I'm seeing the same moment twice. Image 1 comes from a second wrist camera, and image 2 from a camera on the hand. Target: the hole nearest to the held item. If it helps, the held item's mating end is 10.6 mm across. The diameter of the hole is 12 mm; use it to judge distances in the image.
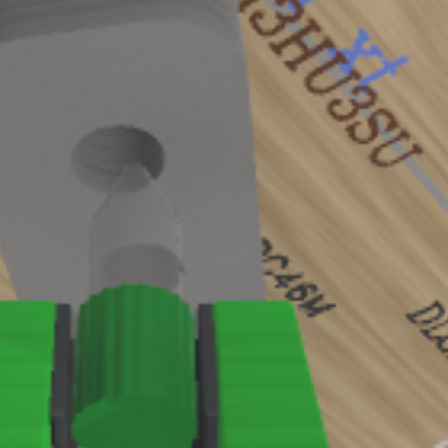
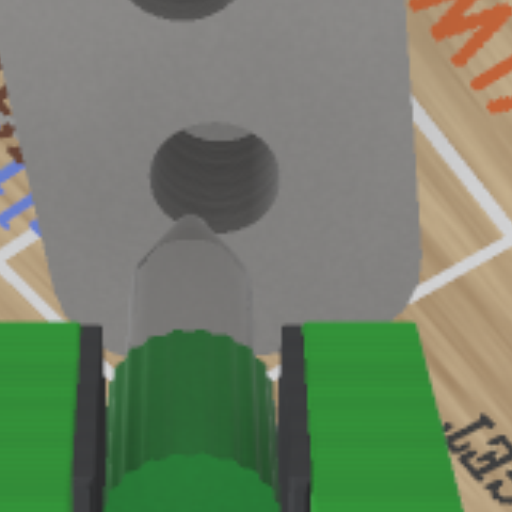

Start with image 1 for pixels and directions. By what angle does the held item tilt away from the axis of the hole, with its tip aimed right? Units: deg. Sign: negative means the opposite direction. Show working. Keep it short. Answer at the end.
Tip at [135, 171]
30 mm back along its center line: [134, 370]
If it were straight, that would be at [146, 371]
The difference has a component of 12.0 px left
At about 9.33 px/mm, that's 12.0 / 9.33 = 1.3 mm
Its rear end leans asin(1.3 / 30) = 2° that way, so its tip points right
Answer: 2

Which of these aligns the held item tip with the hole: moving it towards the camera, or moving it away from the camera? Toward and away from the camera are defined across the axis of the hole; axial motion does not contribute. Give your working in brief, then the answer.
Image 1: tip at [135, 171], hole at [117, 160]
Image 2: tip at [190, 226], hole at [214, 179]
Let g be the gap along the axis, d the offset away from image 1's camera, and s the offset to the right in image 1
s ≈ 2.1 mm
In image 1 it looks 1.4 mm out along the axis: 0.7 g + 0.71 d - 0.01 s = 1.4
In image 2 it looks 4.4 mm out along the axis: 0.54 g - 0.84 d + 0.06 s = 4.4
Solving: g = 4.4 mm, d = -2.3 mm
Answer: Away

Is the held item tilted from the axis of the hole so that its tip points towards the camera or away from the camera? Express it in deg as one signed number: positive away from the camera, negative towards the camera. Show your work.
Tip at [135, 171]
30 mm back along its center line: [134, 370]
If it were straight, that would be at [146, 371]
The difference has a component of 1.9 px towards the camera
At about 5.41 px/mm, that's 1.9 / 5.41 = 0.4 mm
Its rear end leans asin(0.4 / 30) = 1° that way, so its tip points away from the camera
Answer: 1

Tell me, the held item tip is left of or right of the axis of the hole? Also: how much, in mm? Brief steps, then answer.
Tip at [135, 171], hole at [117, 160]
Gap along the axis ≈ 4.3 mm
Pushed straight in, it lands at [134, 146]
Its miss has a component of 17.2 px right
Scale that way ≈ 8.0 px/mm
Offset = 17.2 / 8.0 = 2.2 mm
Answer: 2.2 mm right

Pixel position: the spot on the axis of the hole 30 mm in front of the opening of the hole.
[126, 352]

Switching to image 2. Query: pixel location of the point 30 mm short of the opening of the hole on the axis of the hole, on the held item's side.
[203, 387]

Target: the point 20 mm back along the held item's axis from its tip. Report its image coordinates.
[191, 366]

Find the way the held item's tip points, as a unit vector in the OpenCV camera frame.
[0.00, -0.64, 0.77]

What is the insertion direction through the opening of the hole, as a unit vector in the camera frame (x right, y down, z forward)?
[0.04, -0.63, 0.77]

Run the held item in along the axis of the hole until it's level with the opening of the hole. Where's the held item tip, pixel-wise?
[192, 200]
